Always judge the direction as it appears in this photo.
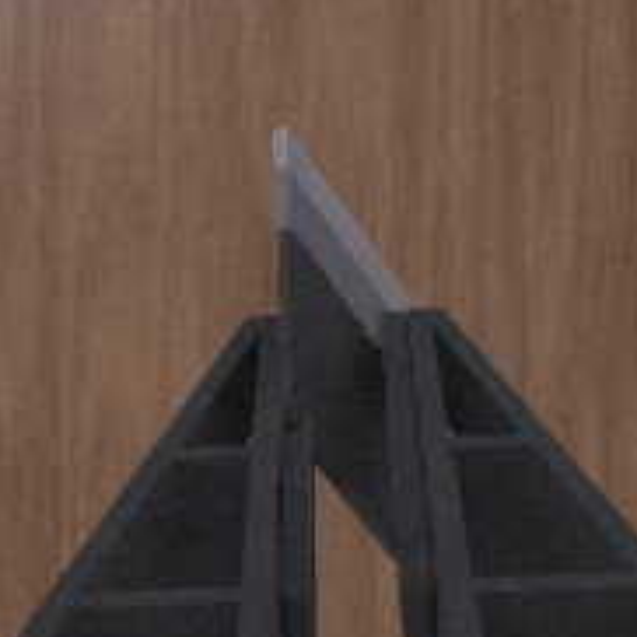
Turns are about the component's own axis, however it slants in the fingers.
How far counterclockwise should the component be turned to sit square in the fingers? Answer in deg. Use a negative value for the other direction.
-25

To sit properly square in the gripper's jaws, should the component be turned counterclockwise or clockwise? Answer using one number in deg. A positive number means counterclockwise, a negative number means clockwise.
-25
